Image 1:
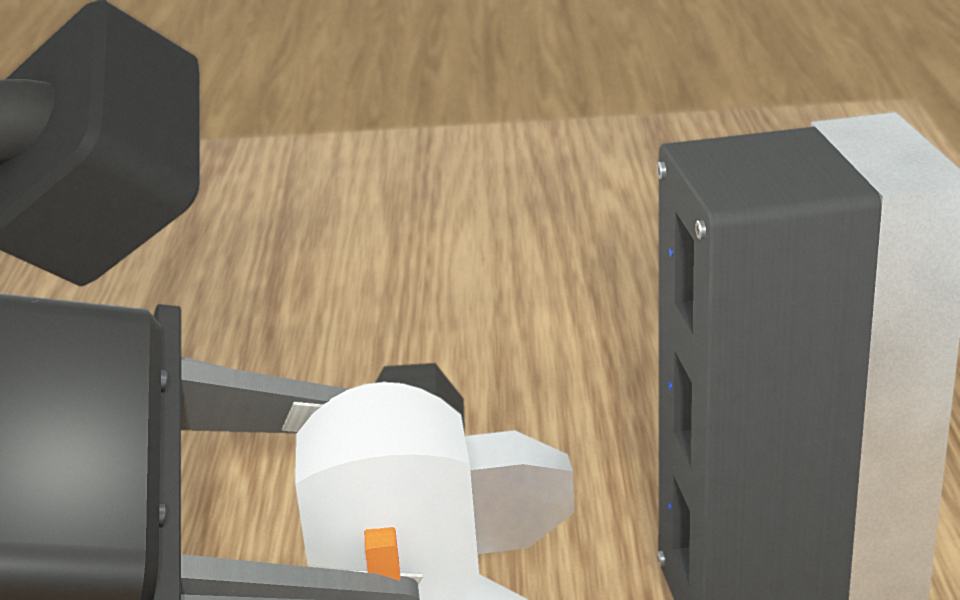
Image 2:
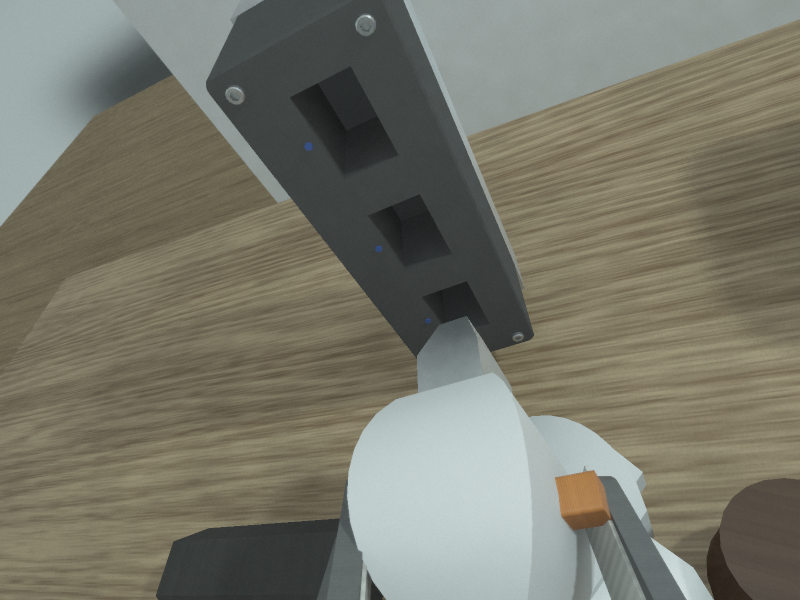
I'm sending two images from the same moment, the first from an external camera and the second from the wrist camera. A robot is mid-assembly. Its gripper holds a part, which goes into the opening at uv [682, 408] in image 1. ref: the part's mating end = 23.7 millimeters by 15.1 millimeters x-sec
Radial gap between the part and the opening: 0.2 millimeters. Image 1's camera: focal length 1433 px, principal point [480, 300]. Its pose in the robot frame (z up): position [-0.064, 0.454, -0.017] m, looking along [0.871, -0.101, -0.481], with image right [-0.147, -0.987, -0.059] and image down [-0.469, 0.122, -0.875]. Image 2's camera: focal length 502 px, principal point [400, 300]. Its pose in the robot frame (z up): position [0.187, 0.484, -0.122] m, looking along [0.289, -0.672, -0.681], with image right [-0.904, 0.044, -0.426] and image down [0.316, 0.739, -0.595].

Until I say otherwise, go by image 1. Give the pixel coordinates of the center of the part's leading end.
[571, 483]
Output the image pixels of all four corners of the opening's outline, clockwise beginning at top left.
[674, 349], [692, 383], [690, 467], [673, 432]
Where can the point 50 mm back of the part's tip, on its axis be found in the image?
[363, 507]
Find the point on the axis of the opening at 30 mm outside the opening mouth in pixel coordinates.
[561, 424]
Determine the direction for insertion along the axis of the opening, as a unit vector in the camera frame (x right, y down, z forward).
[0.99, -0.12, 0.10]
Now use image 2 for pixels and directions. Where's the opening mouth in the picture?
[411, 235]
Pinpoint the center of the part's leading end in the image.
[461, 332]
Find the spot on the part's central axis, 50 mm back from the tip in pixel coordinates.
[484, 537]
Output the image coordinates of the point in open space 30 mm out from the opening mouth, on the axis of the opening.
[418, 315]
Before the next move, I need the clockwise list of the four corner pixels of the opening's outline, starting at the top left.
[367, 215], [419, 194], [452, 254], [404, 271]
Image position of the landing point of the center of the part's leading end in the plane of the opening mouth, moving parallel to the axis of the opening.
[449, 256]
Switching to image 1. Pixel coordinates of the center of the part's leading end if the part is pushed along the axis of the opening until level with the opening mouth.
[689, 466]
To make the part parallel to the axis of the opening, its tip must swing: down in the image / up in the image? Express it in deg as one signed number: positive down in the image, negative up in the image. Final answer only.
-1
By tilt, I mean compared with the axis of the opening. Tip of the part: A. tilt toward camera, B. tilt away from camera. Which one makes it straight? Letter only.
B
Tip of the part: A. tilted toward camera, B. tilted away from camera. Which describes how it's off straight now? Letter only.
A
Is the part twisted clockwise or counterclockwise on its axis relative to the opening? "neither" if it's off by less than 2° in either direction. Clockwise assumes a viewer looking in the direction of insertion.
counterclockwise
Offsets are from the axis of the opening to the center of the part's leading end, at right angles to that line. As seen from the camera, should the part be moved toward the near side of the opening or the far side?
near
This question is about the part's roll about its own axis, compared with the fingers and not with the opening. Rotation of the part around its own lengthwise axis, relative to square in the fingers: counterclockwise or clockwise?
counterclockwise
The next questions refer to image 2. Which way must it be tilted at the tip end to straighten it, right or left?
left
